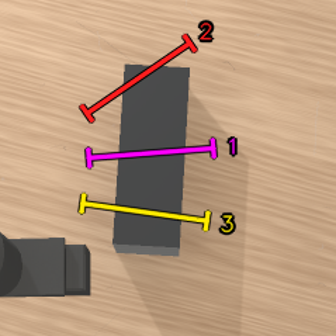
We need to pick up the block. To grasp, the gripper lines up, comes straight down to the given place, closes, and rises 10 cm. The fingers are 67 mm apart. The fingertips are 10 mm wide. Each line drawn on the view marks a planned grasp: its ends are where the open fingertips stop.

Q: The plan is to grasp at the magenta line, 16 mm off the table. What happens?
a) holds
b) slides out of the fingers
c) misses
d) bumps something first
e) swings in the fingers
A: a
